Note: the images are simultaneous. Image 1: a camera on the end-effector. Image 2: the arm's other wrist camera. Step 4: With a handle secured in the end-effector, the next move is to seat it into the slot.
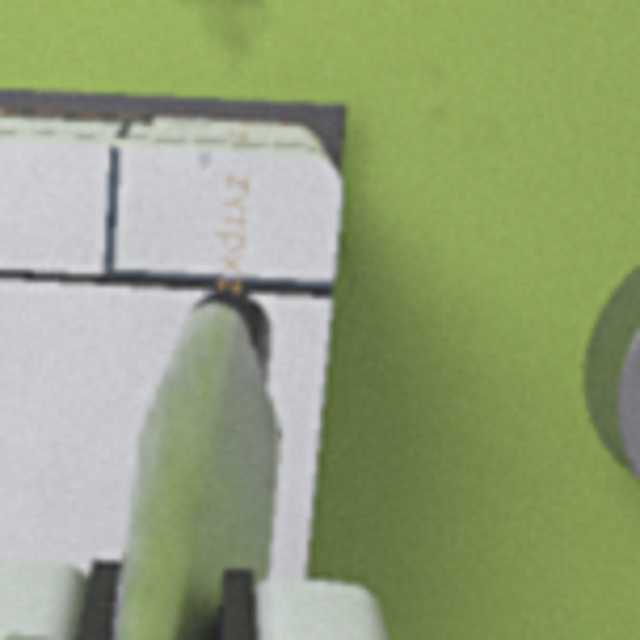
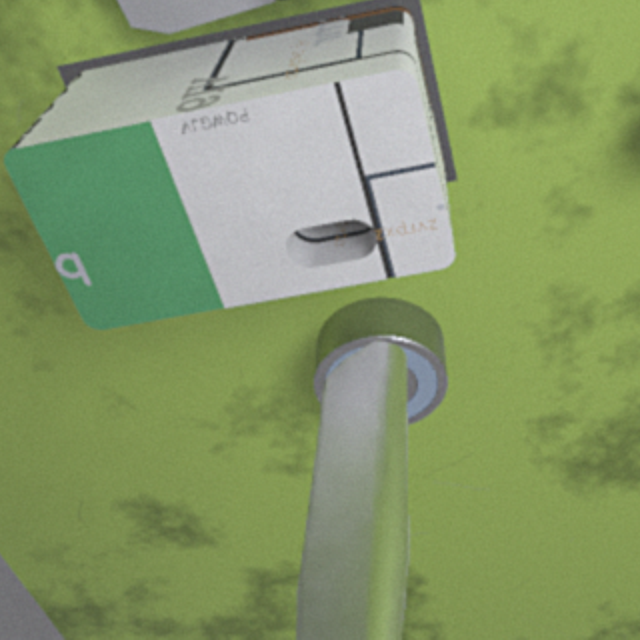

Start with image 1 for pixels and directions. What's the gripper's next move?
Tilt the handle's tail end 3.4° right, pivoting on its leading end. Turn it 24.1° clockwise, as seen from its tail end. Move the handle 9 mm toward the bottom of the picture. Then slide it straight in.
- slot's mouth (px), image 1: (224, 374)
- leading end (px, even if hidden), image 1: (232, 375)
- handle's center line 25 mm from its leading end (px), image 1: (217, 443)
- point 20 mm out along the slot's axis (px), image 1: (225, 416)
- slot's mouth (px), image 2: (331, 243)
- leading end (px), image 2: (366, 357)
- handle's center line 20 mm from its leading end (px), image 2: (360, 440)
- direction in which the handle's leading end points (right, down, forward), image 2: [0.00, -0.42, 0.91]
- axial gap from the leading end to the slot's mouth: 39 mm
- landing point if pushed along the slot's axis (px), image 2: (370, 235)
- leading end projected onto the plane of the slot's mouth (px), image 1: (228, 300)
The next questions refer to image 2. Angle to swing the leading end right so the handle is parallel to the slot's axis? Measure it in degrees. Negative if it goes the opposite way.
-1.0
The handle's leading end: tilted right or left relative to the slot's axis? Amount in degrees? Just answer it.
right, 1.0°
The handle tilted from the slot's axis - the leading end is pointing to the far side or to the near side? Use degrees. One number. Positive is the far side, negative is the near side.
3.2
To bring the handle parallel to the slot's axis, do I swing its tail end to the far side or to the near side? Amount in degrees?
far side, 3.2°
